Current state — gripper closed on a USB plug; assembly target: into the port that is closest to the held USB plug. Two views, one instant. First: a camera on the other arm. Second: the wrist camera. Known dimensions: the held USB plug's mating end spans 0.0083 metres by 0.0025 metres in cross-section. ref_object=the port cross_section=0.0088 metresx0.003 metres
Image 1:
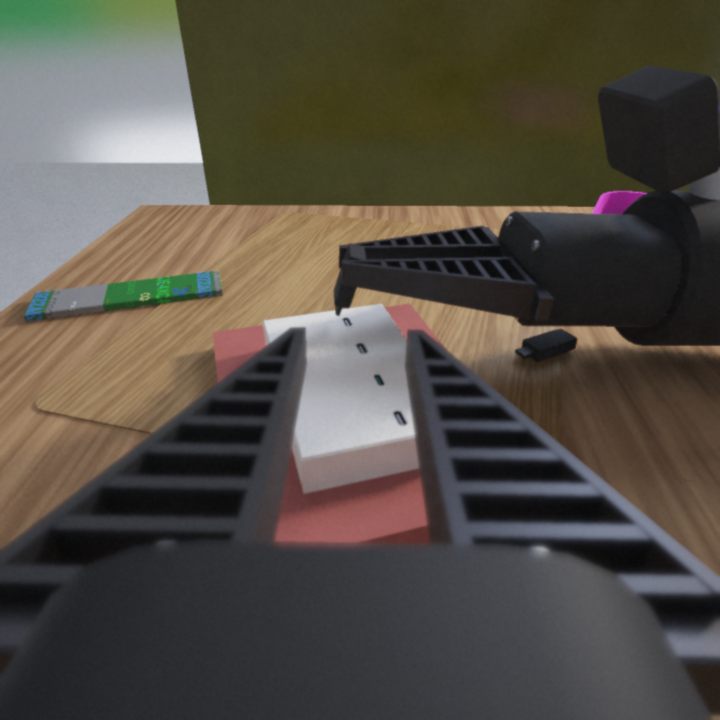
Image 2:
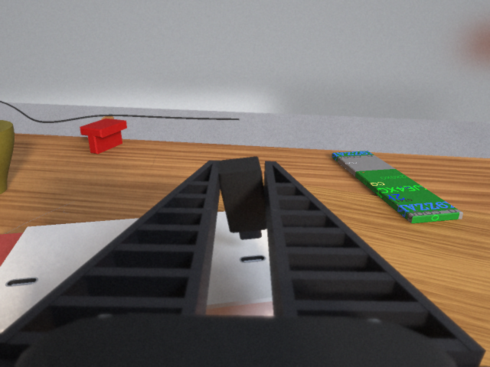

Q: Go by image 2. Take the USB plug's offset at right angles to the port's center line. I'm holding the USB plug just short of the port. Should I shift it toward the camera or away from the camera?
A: I should shift it toward the camera.
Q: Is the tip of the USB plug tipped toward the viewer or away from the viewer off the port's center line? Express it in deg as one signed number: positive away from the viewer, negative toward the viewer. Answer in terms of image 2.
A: 18
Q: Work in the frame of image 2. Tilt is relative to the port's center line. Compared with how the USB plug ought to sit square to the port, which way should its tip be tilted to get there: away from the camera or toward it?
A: Toward it
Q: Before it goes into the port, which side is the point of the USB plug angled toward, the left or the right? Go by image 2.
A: It's angled toward the right.
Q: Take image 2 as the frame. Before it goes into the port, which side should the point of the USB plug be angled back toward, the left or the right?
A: It should be angled back toward the left.
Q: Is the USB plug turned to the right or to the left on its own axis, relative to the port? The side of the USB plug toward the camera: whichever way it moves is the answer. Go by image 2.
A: Left
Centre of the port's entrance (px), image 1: [347, 321]
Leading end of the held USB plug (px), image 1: [337, 311]
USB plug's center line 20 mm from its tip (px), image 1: [348, 277]
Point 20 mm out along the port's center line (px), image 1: [346, 285]
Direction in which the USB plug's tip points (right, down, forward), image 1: [-0.29, 0.74, 0.61]
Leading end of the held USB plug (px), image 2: [251, 237]
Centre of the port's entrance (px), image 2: [252, 258]
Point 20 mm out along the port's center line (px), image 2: [253, 210]
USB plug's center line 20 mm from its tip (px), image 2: [244, 197]
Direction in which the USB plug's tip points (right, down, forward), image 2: [0.12, 0.76, 0.64]
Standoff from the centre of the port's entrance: 0.0064 m
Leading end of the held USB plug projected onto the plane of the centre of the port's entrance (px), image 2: [250, 251]
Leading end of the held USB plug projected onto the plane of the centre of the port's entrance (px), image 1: [337, 323]
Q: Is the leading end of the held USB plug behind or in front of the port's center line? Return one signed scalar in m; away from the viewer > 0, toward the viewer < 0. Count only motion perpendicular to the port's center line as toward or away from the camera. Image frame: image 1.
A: -0.0009
